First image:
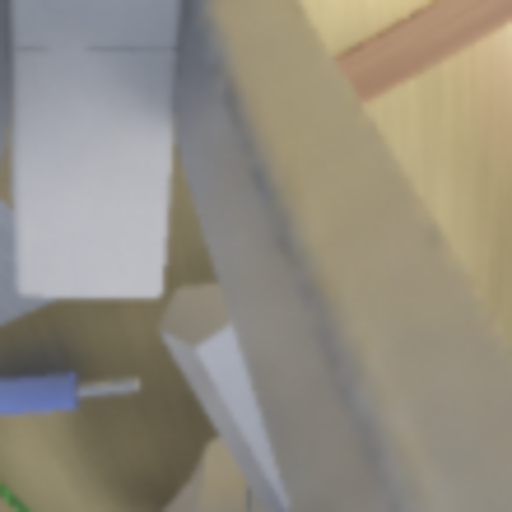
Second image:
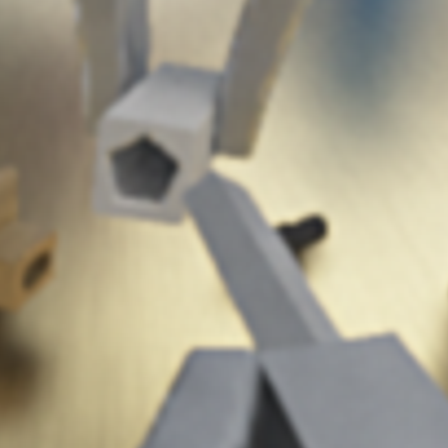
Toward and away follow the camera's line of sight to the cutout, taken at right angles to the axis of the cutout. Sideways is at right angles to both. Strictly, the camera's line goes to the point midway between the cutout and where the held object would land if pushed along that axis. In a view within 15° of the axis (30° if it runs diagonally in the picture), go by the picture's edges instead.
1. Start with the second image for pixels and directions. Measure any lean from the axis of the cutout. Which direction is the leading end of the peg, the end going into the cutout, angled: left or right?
left

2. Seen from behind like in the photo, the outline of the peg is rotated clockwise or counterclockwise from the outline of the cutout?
counterclockwise

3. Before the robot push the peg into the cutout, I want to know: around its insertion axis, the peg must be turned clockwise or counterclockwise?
Clockwise

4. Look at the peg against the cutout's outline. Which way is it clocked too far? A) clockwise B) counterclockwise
B

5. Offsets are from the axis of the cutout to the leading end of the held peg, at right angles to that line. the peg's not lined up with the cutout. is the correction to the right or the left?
to the left

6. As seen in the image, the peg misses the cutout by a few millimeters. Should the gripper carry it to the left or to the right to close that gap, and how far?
To the left, 13.9 mm
